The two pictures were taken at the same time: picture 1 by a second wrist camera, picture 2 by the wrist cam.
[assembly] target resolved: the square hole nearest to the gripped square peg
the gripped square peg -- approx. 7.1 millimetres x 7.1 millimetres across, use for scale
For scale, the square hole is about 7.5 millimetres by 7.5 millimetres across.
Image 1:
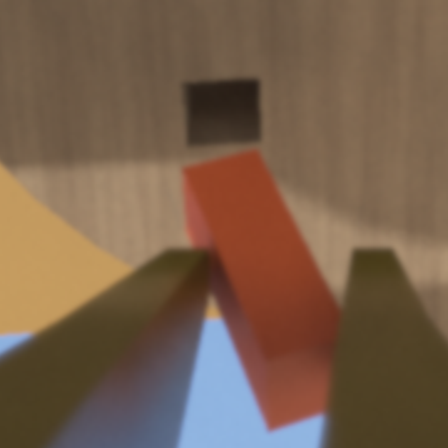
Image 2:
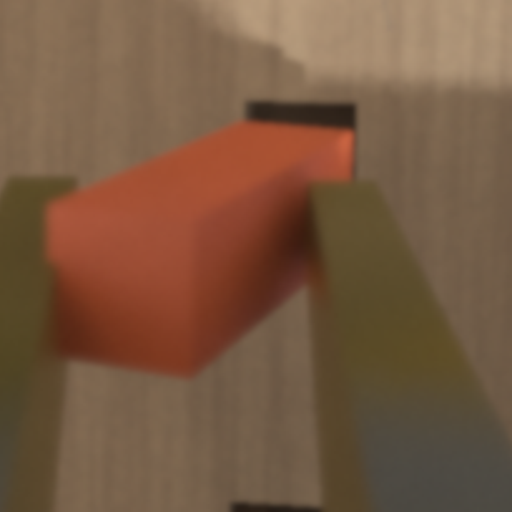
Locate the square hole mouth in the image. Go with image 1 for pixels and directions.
[222, 113]
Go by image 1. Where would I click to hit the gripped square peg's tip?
[221, 189]
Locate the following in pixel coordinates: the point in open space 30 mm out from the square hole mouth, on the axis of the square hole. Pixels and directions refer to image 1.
[219, 343]
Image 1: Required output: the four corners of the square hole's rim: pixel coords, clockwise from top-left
[182, 83], [259, 78], [261, 142], [185, 147]
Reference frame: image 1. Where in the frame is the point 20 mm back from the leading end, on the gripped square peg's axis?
[292, 344]
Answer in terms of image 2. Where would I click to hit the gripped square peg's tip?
[294, 184]
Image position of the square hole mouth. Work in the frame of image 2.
[299, 157]
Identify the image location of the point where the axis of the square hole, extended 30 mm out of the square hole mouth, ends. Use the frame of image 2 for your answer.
[279, 286]
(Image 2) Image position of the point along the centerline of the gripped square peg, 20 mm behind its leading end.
[158, 266]
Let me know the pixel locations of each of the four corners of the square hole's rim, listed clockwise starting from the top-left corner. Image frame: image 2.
[245, 100], [356, 104], [353, 214], [243, 210]
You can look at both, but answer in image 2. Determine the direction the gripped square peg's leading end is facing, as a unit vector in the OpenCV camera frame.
[0.39, -0.11, 0.91]
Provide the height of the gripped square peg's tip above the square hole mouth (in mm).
10.8 mm
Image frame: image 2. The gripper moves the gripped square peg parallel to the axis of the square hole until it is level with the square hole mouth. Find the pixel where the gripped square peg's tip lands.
[299, 149]
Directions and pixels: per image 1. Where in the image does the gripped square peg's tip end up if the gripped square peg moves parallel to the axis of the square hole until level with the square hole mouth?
[222, 117]
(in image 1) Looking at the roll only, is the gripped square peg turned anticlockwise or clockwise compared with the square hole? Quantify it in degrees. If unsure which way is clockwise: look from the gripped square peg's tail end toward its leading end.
0 deg
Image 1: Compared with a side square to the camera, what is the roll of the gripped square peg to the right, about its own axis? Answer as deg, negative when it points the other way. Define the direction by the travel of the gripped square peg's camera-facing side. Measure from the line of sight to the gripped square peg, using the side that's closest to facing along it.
17
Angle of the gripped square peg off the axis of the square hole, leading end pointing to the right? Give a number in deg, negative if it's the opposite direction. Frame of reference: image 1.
-17
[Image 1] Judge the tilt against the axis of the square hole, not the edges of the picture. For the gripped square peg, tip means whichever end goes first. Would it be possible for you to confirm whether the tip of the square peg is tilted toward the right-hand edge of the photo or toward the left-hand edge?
It is tilted toward the left-hand edge.
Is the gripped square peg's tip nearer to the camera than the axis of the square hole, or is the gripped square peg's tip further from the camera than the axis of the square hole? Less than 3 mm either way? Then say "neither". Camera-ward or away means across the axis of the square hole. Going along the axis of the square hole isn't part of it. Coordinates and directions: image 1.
neither
